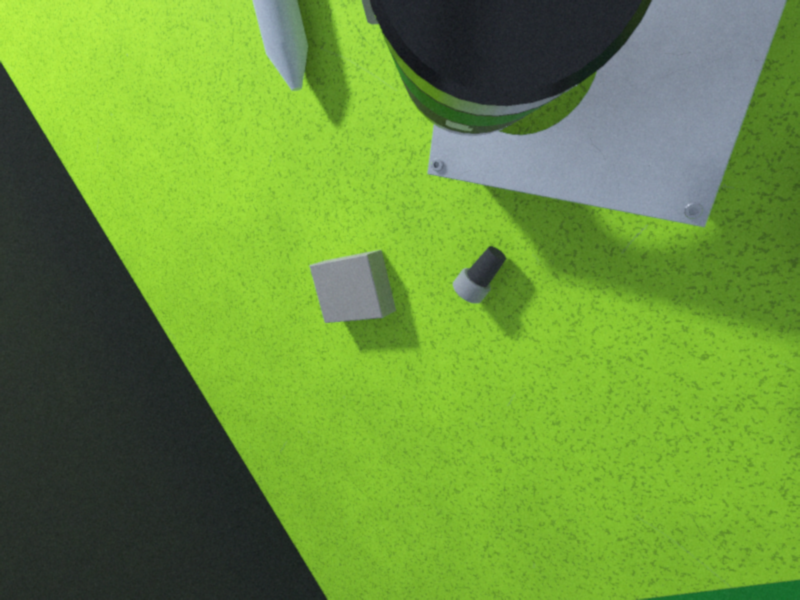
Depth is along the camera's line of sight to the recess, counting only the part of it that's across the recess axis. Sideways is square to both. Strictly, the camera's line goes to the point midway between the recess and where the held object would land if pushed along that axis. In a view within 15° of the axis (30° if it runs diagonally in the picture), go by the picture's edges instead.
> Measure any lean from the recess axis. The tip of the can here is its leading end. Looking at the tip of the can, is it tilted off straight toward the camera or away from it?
Away

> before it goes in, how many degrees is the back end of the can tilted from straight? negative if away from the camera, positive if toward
+24°

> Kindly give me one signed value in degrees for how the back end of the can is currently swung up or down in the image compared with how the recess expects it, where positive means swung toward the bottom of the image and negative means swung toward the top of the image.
-13°

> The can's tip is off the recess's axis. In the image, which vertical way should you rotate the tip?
Up

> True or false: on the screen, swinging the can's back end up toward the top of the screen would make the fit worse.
True

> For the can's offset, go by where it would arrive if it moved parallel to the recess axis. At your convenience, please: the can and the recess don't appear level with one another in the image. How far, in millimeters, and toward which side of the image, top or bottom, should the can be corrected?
Toward the top, 5.8 mm

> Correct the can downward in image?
No

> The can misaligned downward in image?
Yes
